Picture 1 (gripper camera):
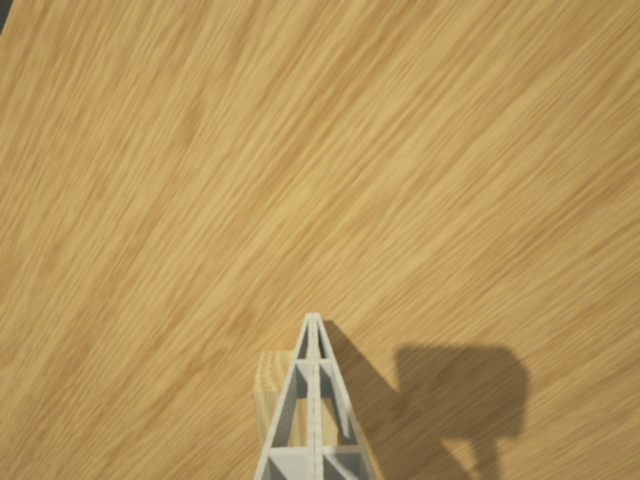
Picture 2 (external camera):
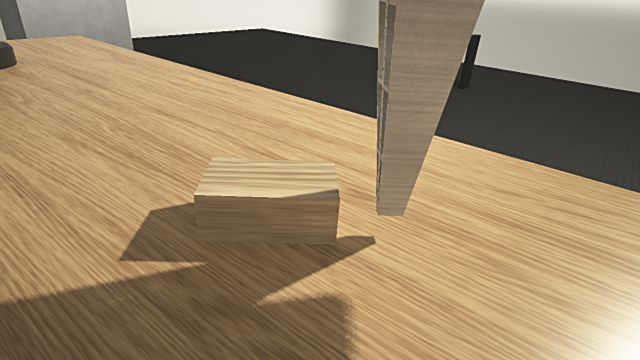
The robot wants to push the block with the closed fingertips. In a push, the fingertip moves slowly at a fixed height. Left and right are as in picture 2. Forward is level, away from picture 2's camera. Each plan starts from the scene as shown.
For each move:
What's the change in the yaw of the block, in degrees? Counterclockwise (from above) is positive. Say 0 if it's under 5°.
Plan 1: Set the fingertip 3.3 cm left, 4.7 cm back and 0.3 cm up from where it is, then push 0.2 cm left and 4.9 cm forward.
22
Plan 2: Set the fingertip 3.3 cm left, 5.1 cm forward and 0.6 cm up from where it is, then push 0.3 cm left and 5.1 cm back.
-35
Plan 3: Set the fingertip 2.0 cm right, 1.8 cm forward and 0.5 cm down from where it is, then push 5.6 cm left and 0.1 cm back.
6
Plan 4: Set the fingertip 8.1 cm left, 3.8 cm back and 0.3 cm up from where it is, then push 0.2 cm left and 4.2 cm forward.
-26
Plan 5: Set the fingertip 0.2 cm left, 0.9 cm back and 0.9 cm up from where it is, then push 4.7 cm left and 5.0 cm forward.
35
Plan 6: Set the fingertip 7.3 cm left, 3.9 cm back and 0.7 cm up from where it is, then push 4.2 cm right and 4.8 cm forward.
32
